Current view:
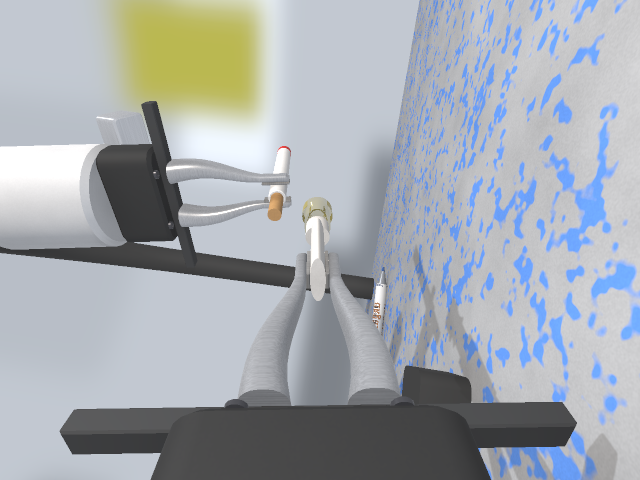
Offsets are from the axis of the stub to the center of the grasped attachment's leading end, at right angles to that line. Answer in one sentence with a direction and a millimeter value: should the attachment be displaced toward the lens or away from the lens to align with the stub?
It should be displaced 7.6 mm away from the lens.
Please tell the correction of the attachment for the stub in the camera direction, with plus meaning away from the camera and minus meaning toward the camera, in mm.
+7.6 mm
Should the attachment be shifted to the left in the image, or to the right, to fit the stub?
It should be shifted to the left.
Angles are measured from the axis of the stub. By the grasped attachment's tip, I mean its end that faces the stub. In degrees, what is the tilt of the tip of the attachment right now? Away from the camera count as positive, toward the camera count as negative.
+4°
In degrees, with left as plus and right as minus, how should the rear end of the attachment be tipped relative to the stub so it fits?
-2°
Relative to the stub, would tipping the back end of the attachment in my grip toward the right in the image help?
Yes
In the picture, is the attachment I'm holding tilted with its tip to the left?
No
